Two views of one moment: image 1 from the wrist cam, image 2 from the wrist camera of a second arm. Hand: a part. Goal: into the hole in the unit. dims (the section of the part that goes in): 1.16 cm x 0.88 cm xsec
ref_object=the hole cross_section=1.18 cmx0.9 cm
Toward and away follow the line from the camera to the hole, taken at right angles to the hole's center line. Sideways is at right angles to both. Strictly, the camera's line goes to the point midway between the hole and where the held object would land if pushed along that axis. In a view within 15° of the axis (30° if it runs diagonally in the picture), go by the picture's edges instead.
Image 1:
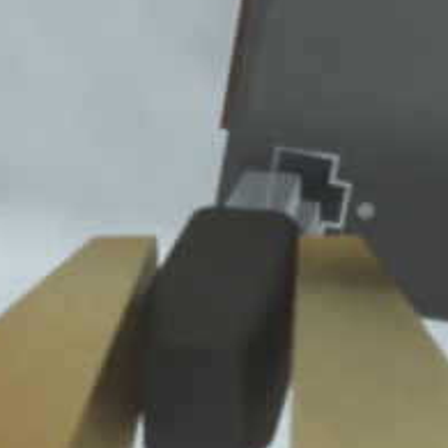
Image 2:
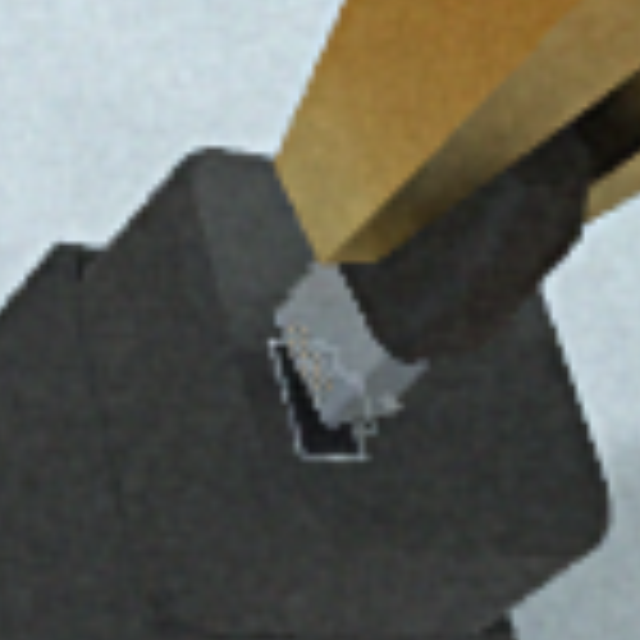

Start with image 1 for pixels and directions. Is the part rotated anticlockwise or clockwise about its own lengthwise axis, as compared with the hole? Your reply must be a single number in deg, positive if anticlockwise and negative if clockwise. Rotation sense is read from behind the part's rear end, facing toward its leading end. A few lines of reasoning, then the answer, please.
Across its leading end, its midline runs from (236, 215) to (309, 220)
Matched to the hole, that would run from (236, 209) to (309, 226)
So it's rolled about 10° anticlockwise
So: 10

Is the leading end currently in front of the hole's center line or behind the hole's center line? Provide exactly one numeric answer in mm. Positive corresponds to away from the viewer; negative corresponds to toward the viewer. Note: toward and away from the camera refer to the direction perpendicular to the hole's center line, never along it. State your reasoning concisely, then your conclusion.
Image 1: leading end at (272, 217), hole at (298, 197)
Image 2: leading end at (327, 366), hole at (317, 399)
Let g be the gap along the axis, d the offset away from image 1's camera, and s the offset to the right in image 1
s ≈ -2.9 mm
In image 1 it looks 2.4 mm out along the axis: 0.44 g + 0.9 d + 0.02 s = 2.4
In image 2 it looks 2.7 mm out along the axis: 0.73 g - 0.33 d + 0.59 s = 2.7
Solving: g = 6.0 mm, d = -0.2 mm
So: -0.2

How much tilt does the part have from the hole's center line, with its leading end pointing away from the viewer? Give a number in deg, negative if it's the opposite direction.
1

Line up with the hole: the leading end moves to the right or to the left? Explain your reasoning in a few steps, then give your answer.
Leading end at (272, 217), hole at (298, 197)
Gap along the axis ≈ 5.9 mm
Pushed straight in, it lands at (274, 195)
Its miss has a component of 23.7 px to the left
Scale that way ≈ 8.13 px/mm
Offset = 23.7 / 8.13 = 2.9 mm
So: Right

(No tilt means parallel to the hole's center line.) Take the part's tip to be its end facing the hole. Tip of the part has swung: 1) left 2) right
2

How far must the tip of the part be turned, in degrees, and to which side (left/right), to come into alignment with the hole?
9 degrees, left
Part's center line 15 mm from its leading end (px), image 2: (401, 276)
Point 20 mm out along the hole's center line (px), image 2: (441, 285)
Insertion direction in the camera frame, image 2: [-0.42, 0.54, 0.73]
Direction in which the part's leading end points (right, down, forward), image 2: [-0.28, 0.55, 0.79]
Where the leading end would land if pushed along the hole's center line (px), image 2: (292, 399)
